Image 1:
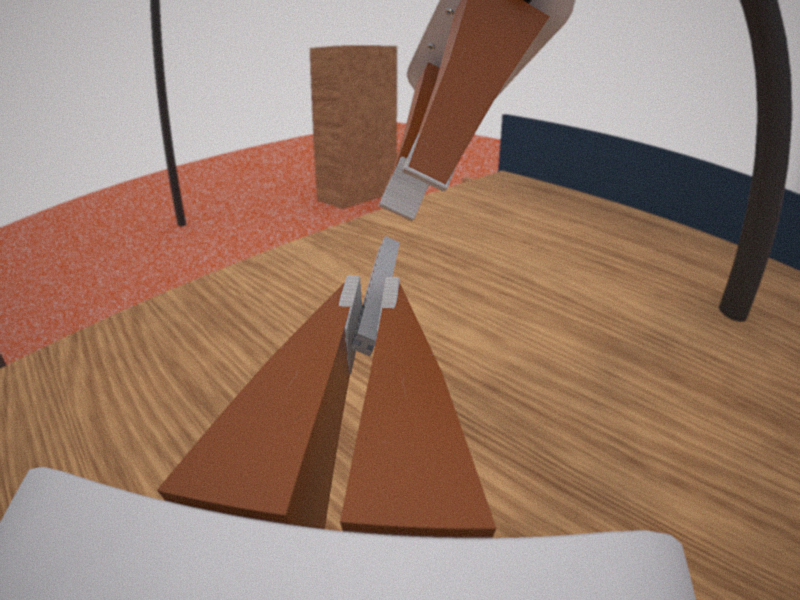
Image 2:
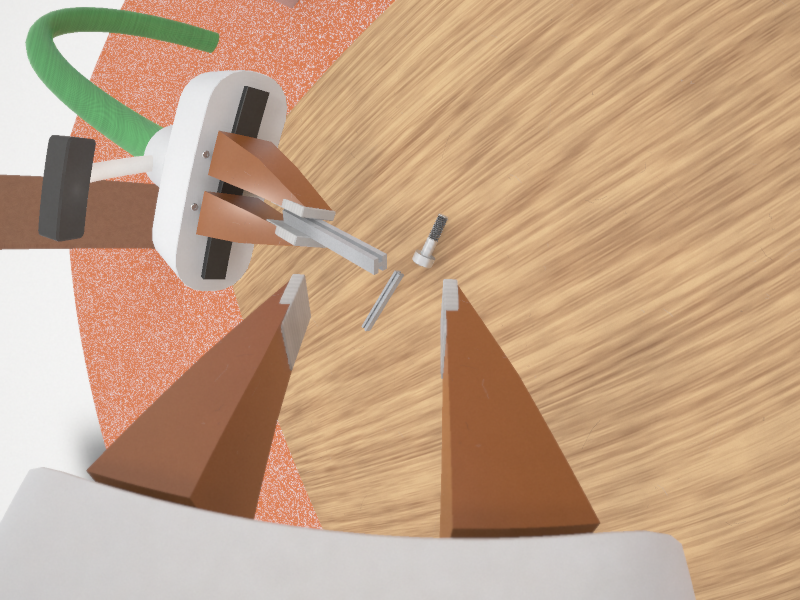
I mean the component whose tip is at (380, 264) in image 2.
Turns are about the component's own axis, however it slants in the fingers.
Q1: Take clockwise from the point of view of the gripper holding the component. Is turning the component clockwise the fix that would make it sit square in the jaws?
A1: no
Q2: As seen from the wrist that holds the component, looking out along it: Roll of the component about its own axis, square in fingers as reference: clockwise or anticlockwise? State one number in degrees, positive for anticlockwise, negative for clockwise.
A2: -25
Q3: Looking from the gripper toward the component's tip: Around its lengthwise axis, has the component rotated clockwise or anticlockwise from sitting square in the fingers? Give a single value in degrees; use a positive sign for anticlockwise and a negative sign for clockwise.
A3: -25
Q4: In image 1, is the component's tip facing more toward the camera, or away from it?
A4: away
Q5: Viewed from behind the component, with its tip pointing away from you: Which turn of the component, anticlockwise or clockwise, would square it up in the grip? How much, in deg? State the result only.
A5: 25° anticlockwise
